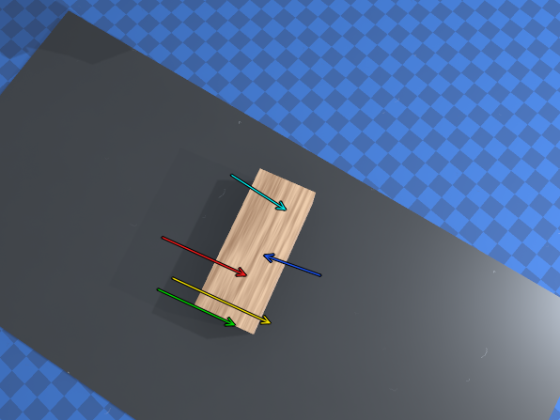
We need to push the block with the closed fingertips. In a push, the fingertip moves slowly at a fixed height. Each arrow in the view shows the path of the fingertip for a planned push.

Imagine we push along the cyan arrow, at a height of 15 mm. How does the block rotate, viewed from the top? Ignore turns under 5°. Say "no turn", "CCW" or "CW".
CW
